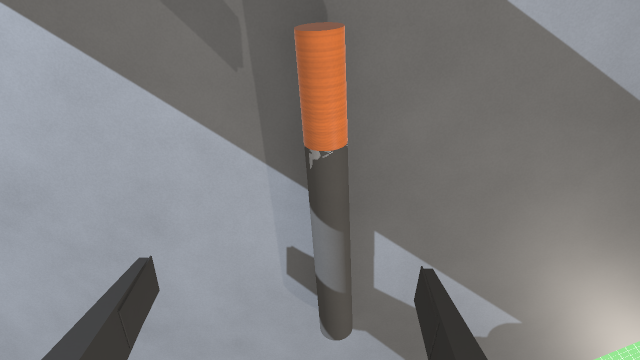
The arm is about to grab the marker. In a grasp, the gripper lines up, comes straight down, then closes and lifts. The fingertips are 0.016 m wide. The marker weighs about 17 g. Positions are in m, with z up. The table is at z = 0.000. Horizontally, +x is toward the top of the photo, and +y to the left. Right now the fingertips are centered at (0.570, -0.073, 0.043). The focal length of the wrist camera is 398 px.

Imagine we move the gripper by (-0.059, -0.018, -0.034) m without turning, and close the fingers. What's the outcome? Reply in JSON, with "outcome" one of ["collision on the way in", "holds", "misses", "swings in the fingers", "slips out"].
{"outcome": "holds"}
